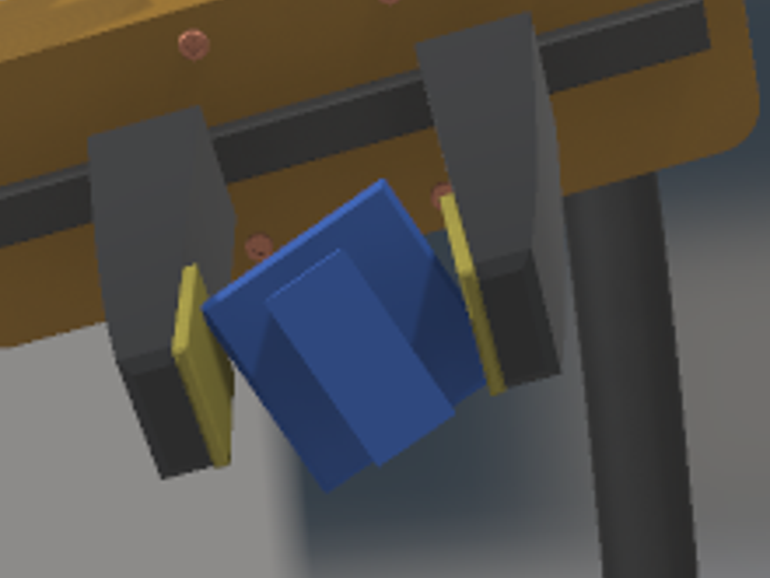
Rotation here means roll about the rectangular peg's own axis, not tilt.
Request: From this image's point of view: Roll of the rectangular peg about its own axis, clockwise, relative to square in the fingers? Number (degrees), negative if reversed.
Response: -19.3

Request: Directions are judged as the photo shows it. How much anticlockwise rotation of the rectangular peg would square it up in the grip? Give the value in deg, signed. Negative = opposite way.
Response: -19.3
